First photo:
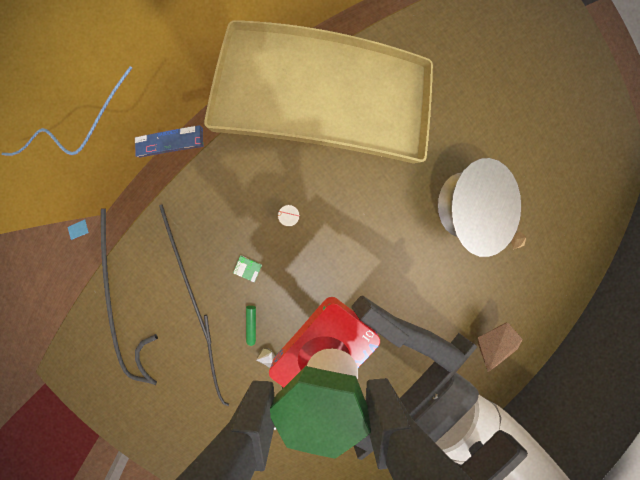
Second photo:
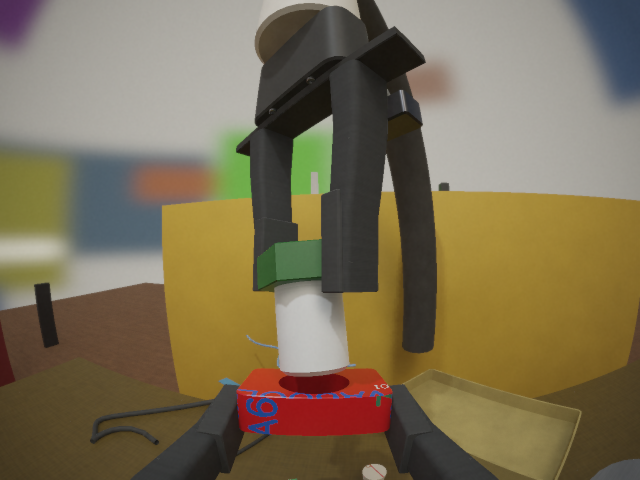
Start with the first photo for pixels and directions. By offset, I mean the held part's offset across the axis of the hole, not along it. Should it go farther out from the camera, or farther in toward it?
Farther in toward the camera, 4 mm.
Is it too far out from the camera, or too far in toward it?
Too far out from the camera, 4 mm.
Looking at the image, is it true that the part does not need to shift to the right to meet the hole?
Yes
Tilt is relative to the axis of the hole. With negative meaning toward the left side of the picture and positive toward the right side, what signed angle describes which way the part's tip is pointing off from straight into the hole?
+9°
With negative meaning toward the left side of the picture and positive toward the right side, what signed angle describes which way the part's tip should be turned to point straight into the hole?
-9°
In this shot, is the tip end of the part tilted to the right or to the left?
It's tilted to the right.
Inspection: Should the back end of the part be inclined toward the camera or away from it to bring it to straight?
The back end should be inclined 2° away from the camera.
